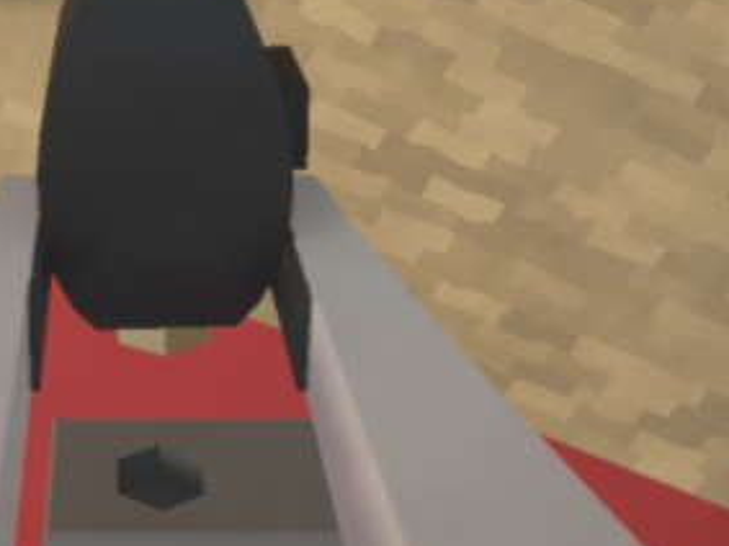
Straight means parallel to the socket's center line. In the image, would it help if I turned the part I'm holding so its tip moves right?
No

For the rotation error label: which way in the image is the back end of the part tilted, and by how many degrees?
Left, 2°

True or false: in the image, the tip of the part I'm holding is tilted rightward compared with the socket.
True
